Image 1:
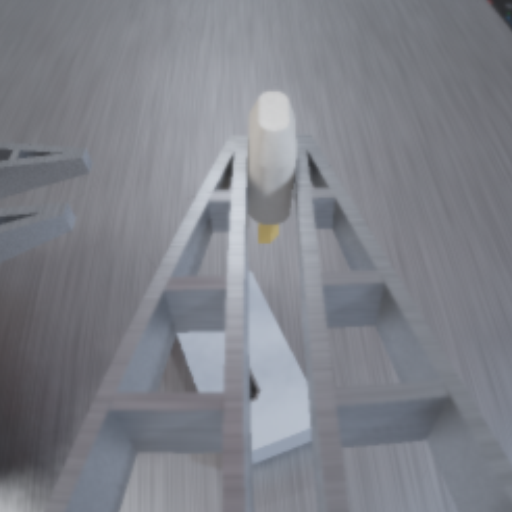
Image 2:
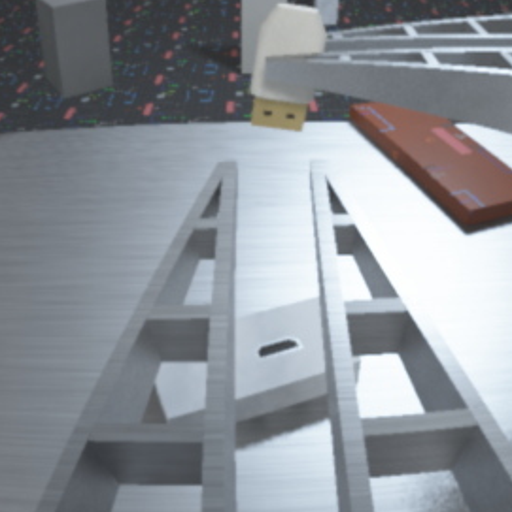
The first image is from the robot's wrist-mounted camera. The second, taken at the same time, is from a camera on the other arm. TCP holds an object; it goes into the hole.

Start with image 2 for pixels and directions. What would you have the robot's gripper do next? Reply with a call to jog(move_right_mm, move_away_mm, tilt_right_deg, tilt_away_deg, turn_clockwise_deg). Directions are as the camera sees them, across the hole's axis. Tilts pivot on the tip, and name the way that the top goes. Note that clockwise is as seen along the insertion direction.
jog(0.8, -10.0, -8, -3, -21)
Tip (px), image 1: (267, 218)
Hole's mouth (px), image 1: (245, 380)
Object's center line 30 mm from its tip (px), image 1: (272, 123)
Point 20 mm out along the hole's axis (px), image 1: (240, 350)
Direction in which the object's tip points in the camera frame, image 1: [-0.12, 0.59, 0.80]
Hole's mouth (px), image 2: (277, 347)
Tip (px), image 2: (276, 126)
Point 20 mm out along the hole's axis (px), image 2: (277, 304)
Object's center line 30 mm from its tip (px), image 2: (295, 20)
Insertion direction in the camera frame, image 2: [-0.07, 0.80, 0.60]
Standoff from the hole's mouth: 77 mm
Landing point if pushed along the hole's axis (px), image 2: (274, 326)
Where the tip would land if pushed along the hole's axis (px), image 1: (275, 378)
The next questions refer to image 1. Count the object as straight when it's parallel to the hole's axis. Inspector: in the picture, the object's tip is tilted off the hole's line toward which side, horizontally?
Left
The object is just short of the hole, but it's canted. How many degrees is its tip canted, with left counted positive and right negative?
+2°
